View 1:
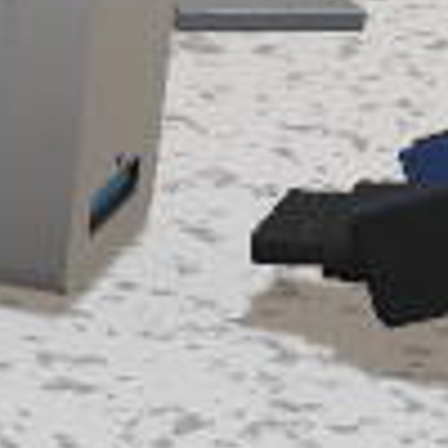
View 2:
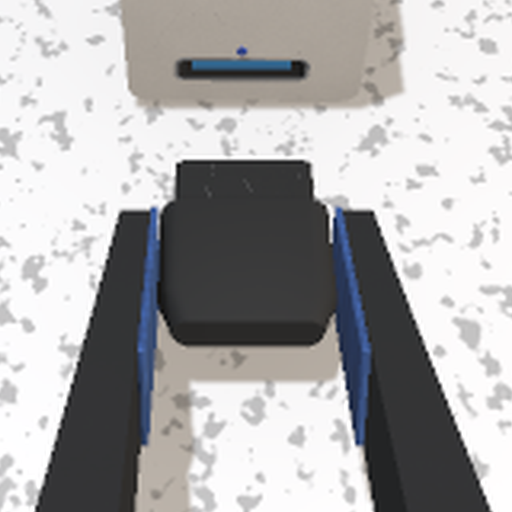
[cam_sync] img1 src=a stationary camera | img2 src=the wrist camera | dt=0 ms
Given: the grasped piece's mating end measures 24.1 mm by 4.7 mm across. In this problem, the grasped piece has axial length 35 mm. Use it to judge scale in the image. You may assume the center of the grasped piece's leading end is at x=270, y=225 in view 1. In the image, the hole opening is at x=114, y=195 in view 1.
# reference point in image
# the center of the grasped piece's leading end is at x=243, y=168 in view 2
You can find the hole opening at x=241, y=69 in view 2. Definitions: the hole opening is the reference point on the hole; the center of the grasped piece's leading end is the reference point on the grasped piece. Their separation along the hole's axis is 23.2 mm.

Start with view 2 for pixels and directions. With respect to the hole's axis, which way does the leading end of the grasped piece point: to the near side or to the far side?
far side

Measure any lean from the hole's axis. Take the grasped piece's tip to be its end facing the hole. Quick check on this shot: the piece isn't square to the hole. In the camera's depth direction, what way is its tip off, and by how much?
Away from the camera, 8°

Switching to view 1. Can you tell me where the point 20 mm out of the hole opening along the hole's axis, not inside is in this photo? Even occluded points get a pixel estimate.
x=248, y=220

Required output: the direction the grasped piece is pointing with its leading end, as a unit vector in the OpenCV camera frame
[-0.98, -0.04, 0.18]

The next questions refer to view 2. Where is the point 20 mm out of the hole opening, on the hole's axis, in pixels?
x=242, y=153

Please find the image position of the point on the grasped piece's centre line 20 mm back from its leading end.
x=245, y=257

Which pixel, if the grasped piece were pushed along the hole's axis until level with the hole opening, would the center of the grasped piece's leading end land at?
x=242, y=70

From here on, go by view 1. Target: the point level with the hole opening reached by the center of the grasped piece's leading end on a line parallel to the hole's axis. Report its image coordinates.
x=114, y=196

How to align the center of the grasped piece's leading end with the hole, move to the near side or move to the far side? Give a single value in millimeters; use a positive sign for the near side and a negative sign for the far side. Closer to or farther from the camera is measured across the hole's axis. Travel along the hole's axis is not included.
0.2
